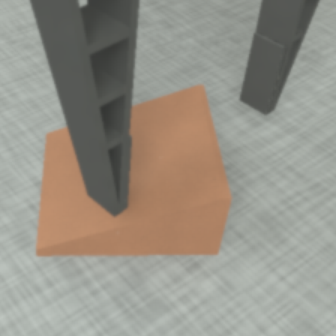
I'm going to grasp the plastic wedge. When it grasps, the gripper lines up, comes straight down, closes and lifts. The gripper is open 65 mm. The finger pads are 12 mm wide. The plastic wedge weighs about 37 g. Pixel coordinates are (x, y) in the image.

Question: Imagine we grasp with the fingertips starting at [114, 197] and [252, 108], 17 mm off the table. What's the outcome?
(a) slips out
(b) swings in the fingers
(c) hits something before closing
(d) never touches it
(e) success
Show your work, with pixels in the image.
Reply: Way in: clear.
The fingers overlap it by 8 mm from their tips.
They meet a corner or a slope.
That's too steep for friction to hold.
Answer: a
